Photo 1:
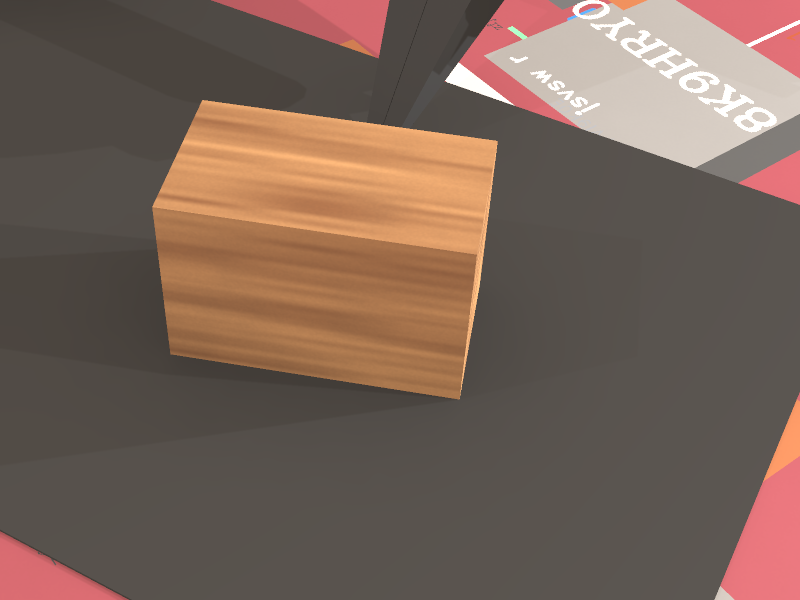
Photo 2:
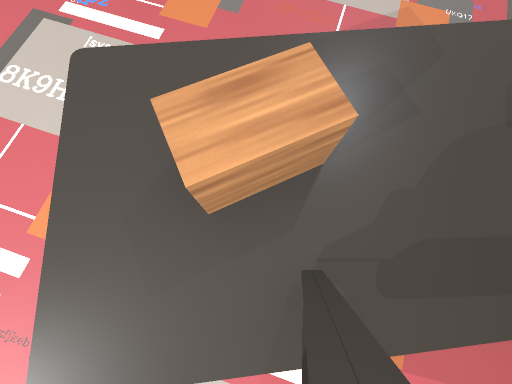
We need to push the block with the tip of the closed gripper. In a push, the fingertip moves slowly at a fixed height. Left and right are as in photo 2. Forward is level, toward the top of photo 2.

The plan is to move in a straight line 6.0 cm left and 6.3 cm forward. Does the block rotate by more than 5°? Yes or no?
Yes
